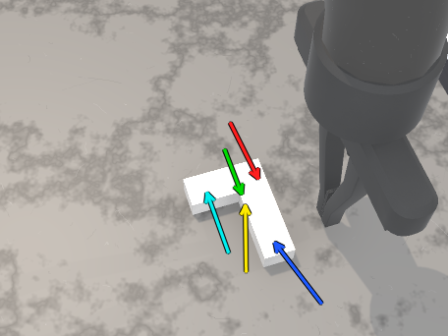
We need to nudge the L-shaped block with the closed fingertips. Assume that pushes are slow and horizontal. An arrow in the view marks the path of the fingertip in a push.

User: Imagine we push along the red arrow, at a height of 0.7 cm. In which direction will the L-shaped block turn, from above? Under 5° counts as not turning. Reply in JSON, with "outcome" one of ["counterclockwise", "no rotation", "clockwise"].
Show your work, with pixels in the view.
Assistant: The push goes from (230, 123) to (257, 177).
In the view, it goes mostly down.
The center of mass is at (244, 204).
The push's line passes right of the center of mass.
Pushing down, right of the center of mass, turns it clockwise.
Answer: {"outcome": "clockwise"}
